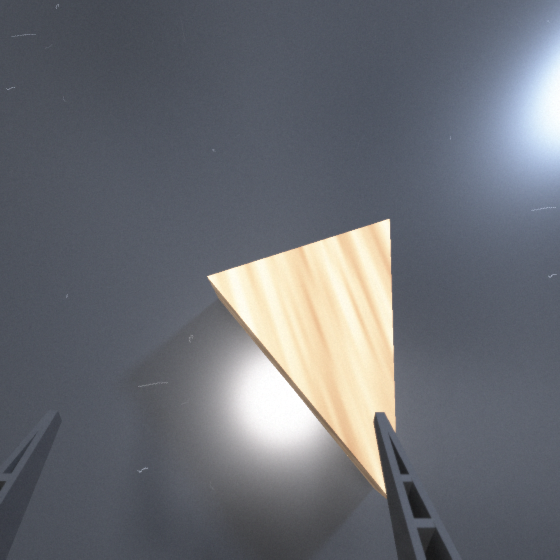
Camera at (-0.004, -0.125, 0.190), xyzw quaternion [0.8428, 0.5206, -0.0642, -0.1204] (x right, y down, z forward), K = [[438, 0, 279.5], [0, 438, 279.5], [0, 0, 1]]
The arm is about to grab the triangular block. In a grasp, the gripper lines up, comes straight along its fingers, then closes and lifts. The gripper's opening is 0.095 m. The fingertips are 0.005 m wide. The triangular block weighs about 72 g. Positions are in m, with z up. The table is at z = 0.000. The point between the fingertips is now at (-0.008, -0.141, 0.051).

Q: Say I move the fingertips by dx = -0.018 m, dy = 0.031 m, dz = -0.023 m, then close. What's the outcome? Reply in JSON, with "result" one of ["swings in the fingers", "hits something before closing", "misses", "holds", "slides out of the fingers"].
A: {"result": "holds"}

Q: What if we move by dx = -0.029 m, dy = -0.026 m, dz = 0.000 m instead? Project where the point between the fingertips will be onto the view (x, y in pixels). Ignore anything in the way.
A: (103, 366)

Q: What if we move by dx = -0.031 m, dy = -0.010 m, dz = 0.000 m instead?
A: (149, 340)

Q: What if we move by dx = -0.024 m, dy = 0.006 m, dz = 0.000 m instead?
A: (202, 336)

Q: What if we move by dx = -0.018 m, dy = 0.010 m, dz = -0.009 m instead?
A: (224, 351)

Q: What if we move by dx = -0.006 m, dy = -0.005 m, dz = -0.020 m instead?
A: (205, 404)

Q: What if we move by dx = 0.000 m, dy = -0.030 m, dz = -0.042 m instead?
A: (160, 449)

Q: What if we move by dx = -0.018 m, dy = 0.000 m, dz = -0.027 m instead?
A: (206, 369)
